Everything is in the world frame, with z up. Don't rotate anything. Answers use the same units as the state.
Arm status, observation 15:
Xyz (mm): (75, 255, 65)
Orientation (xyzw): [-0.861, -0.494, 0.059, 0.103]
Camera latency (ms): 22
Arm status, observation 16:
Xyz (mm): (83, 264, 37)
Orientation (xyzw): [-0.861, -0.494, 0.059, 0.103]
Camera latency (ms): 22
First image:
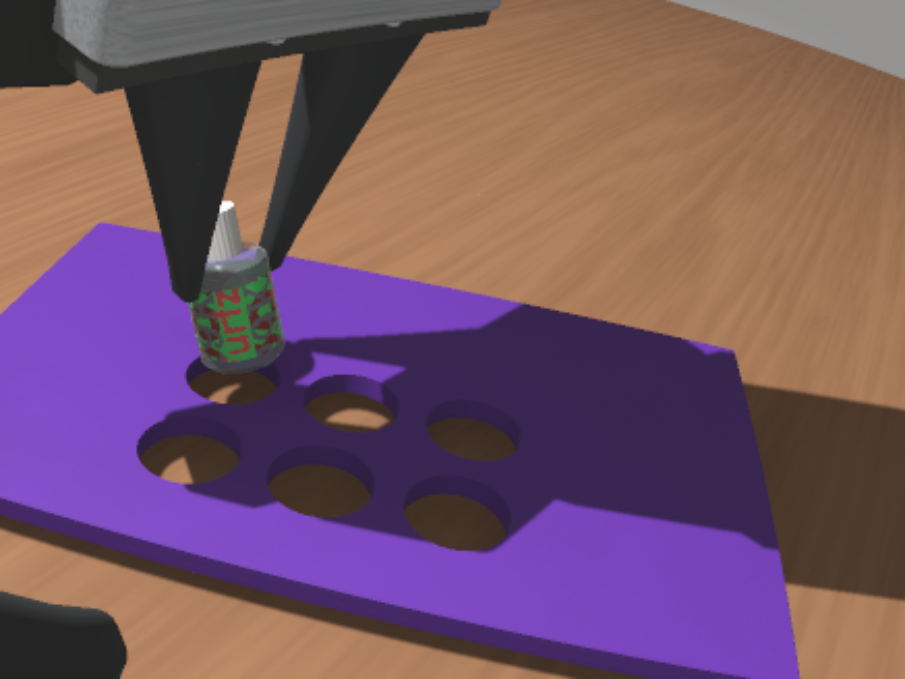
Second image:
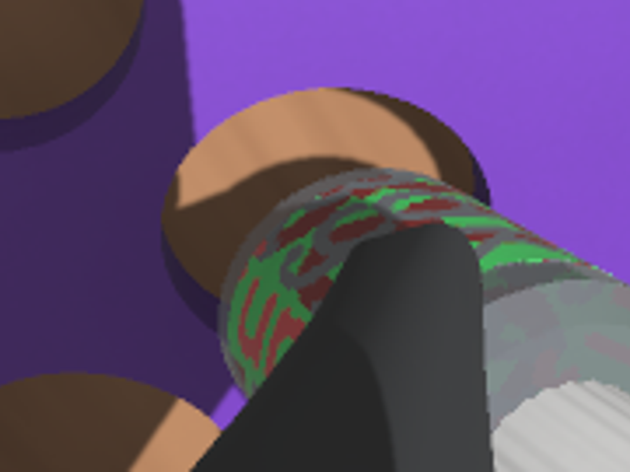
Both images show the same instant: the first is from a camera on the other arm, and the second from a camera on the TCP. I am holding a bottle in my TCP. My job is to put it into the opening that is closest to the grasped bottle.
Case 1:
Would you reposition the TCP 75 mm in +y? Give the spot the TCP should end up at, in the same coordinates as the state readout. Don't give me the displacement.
(83, 339, 37)
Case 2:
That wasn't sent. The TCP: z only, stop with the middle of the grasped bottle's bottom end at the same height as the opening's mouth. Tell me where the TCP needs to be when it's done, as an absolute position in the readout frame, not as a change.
(83, 264, 33)
